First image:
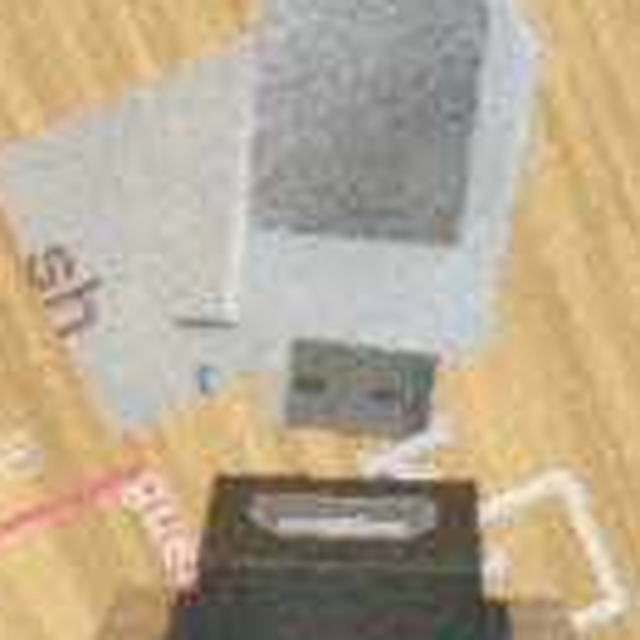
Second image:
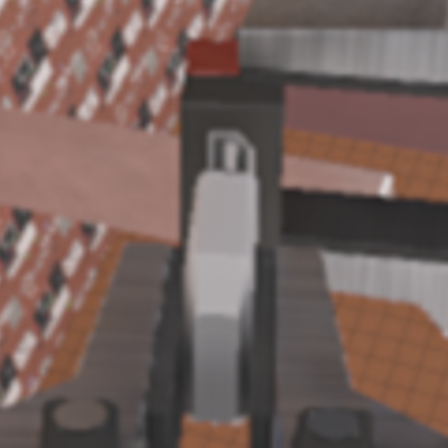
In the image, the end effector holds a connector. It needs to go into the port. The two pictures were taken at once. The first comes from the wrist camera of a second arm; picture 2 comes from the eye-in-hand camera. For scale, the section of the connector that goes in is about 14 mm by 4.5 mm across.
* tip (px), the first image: (342, 422)
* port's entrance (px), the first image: (343, 517)
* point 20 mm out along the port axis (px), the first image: (345, 305)
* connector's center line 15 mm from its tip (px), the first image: (365, 256)
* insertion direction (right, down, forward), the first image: [-0.01, 0.84, 0.54]
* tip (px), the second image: (228, 218)
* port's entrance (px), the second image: (230, 183)
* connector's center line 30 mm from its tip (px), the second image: (219, 328)
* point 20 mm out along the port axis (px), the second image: (225, 260)
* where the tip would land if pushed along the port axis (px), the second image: (230, 184)
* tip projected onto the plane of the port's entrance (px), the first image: (341, 517)

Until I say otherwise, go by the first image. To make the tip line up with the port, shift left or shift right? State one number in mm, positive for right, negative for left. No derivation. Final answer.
0.1

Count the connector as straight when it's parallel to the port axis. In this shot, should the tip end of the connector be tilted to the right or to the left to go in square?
It should be tilted to the right.

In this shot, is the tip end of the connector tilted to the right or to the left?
It's tilted to the left.
